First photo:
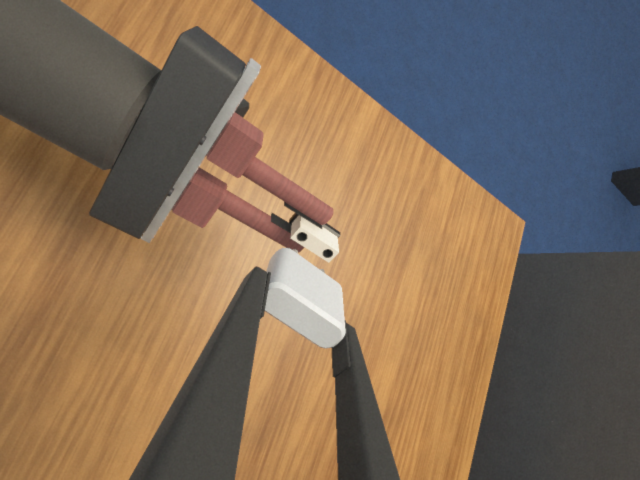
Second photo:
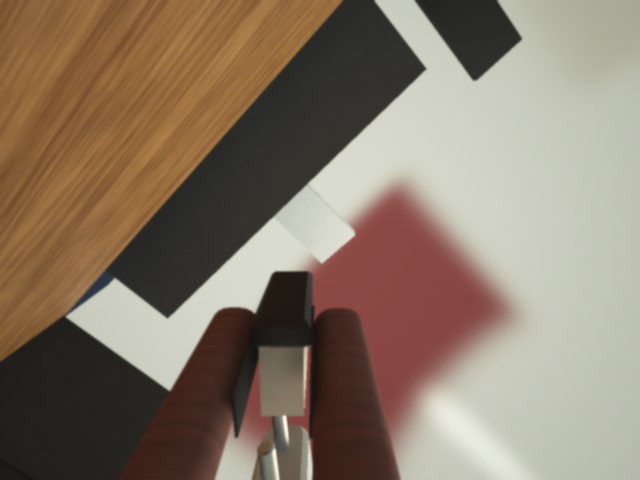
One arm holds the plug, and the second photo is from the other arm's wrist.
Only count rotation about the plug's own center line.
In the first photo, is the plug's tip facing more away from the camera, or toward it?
away
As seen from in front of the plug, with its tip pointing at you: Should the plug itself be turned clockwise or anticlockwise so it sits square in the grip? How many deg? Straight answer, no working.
anticlockwise, 2 degrees
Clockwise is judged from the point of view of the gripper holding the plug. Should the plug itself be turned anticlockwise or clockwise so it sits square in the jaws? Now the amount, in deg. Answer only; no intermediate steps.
clockwise, 2 degrees
